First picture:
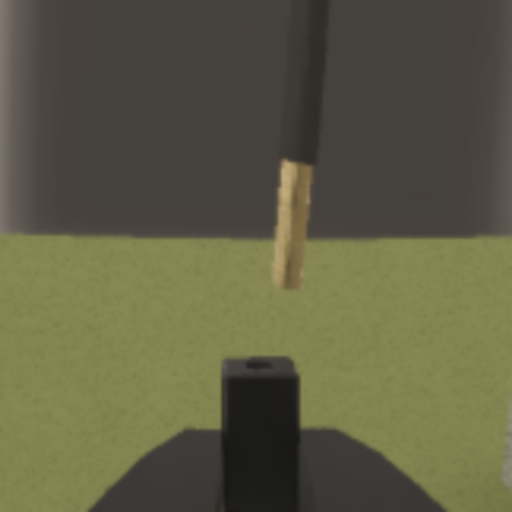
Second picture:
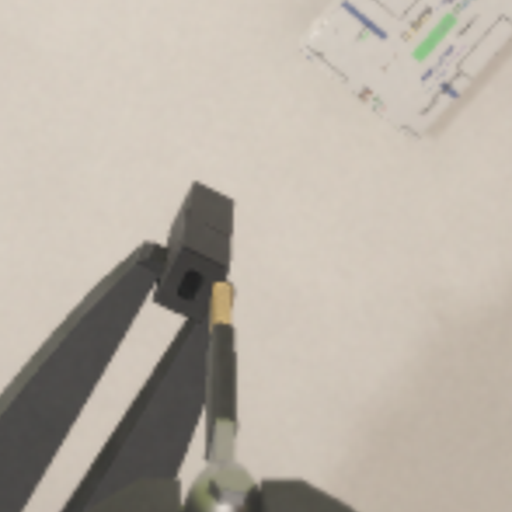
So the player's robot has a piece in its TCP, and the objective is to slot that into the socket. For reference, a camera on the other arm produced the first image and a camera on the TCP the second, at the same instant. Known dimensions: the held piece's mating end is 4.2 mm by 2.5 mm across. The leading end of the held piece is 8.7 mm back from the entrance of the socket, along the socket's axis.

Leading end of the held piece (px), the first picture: (286, 285)
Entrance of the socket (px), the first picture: (259, 365)
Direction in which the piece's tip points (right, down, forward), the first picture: [-0.08, 1.00, -0.02]
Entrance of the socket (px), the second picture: (190, 285)
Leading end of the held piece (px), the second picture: (220, 294)
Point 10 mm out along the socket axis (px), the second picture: (186, 308)
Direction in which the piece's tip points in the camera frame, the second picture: [0.01, -0.21, 0.98]
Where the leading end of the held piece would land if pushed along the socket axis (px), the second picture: (222, 275)
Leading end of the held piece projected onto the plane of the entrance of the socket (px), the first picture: (286, 358)
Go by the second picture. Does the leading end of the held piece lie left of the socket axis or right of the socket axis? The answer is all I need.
Right
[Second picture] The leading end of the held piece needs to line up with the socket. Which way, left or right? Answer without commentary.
Left
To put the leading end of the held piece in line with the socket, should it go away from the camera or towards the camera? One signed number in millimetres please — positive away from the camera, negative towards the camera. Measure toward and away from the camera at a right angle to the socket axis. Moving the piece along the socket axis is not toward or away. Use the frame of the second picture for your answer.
+2
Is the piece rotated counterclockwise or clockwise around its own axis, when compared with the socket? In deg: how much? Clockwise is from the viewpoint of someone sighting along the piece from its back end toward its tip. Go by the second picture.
Can't tell exactly from this view: somewhere between 10 deg counterclockwise and 42 deg counterclockwise. I'd look again from closer, or from another side.
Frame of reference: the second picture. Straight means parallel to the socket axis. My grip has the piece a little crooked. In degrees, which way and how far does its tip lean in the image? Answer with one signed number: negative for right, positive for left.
2°
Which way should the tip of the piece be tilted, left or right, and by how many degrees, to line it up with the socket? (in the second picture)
Right, 2 degrees
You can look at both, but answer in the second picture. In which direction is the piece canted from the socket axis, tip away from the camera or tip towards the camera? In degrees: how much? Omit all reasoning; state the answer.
Towards, 7 deg
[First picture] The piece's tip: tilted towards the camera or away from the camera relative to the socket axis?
Away
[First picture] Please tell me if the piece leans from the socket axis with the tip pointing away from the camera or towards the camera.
Away
